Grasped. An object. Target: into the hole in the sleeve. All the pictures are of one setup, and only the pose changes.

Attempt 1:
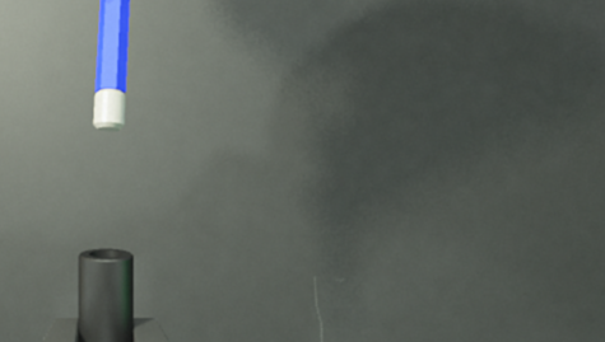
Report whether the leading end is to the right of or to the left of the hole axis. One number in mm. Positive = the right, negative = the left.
1

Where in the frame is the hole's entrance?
(106, 253)

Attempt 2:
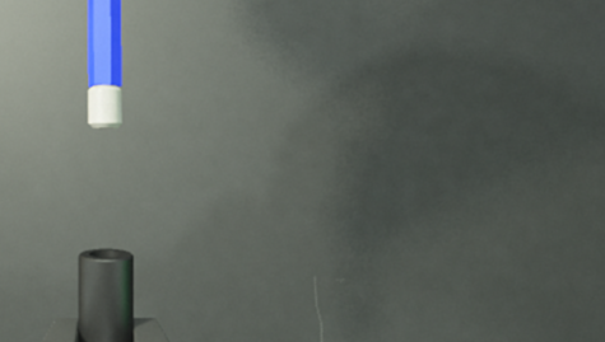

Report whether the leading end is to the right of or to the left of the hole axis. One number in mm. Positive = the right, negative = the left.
0

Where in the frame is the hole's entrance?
(106, 253)

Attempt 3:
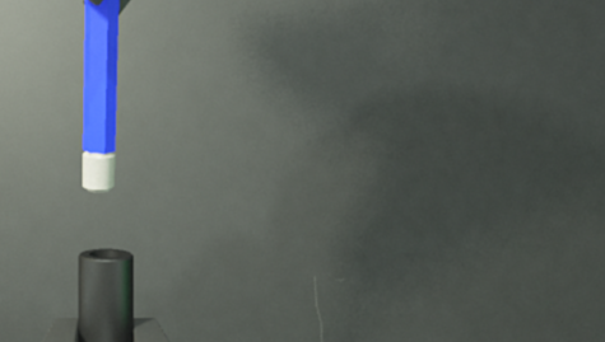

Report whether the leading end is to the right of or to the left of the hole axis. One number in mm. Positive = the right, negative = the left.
-2

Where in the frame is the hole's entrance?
(106, 253)

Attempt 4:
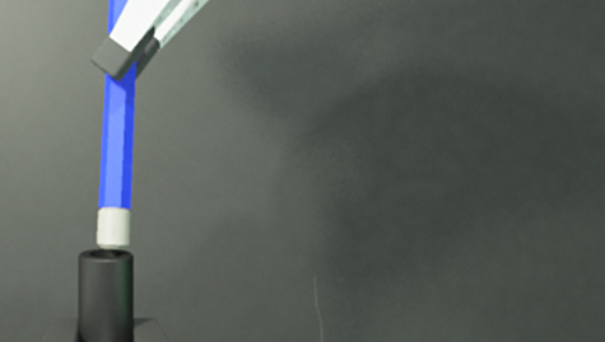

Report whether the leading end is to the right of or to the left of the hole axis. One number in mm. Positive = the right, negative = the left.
2

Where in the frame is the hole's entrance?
(106, 253)

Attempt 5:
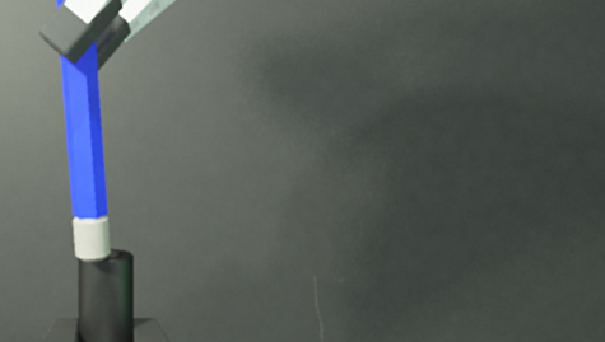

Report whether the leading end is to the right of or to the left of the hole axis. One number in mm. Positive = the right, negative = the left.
-3

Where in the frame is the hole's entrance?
(106, 253)

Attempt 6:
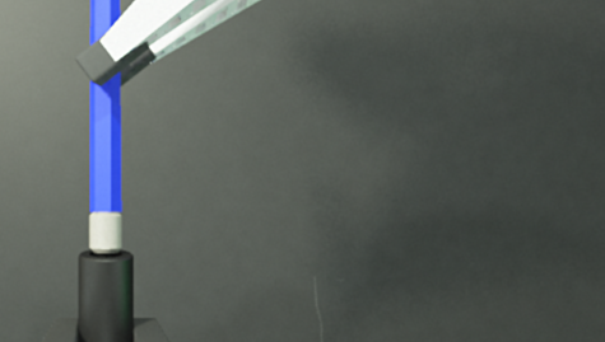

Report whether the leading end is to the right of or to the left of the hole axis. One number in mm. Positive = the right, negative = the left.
0

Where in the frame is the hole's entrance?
(106, 253)

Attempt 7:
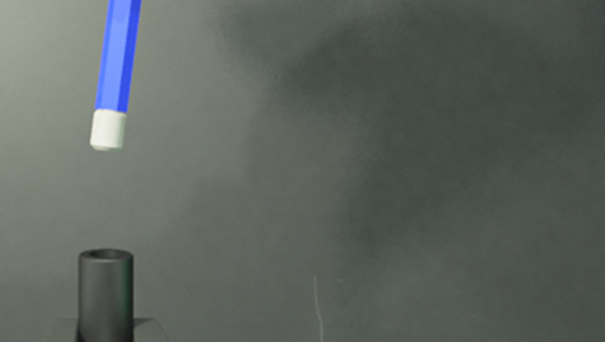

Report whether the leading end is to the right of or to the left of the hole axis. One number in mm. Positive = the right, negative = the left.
0

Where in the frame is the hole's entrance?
(106, 253)

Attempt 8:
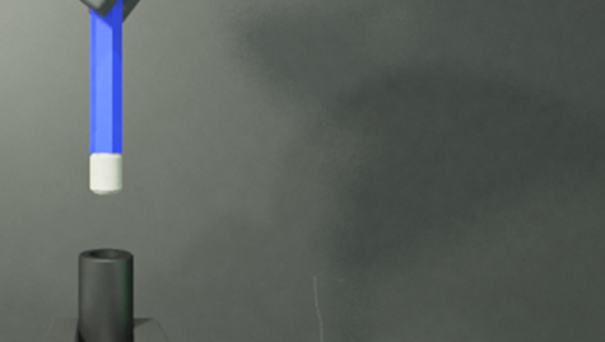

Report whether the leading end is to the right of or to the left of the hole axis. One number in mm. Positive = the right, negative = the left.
0

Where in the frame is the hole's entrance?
(106, 253)
